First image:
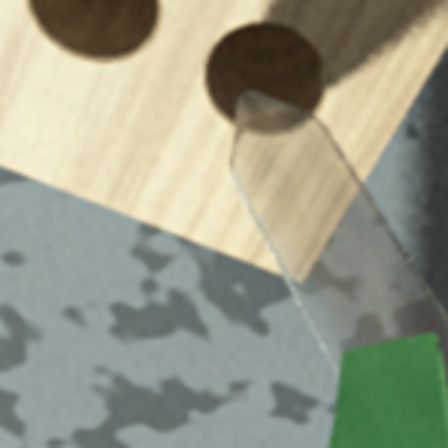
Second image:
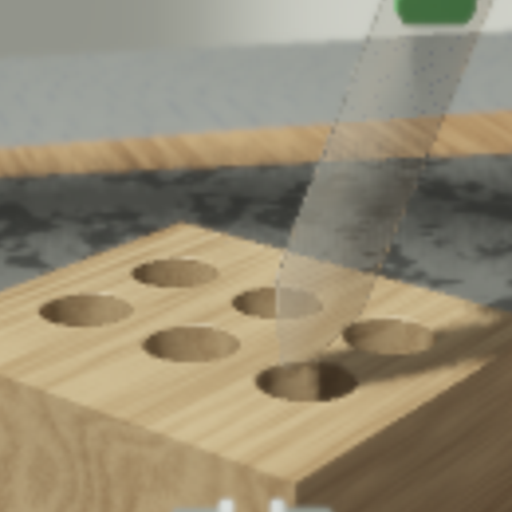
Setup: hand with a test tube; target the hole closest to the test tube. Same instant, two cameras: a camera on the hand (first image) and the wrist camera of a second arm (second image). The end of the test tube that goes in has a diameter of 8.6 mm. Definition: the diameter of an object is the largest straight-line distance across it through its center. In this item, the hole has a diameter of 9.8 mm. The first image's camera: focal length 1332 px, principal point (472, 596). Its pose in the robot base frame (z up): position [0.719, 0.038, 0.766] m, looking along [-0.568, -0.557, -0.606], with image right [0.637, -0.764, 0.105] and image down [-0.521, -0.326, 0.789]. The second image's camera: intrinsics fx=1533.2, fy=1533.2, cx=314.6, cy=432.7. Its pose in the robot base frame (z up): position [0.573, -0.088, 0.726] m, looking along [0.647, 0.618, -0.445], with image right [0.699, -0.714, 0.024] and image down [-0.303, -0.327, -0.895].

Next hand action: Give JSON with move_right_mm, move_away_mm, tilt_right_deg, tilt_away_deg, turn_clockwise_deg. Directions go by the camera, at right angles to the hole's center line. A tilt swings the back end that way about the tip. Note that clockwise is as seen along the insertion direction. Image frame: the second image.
{"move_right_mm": 1.5, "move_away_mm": 0.7, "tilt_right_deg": -18, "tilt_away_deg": 5, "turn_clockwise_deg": 0}
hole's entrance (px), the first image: (266, 80)
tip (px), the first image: (249, 103)
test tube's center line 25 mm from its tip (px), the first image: (365, 300)
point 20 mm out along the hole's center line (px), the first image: (269, 233)
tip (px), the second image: (290, 364)
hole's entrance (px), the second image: (306, 379)
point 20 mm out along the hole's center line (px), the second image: (311, 175)
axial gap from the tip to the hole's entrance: 2 mm
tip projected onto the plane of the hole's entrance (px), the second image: (290, 382)
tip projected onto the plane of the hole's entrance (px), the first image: (249, 91)
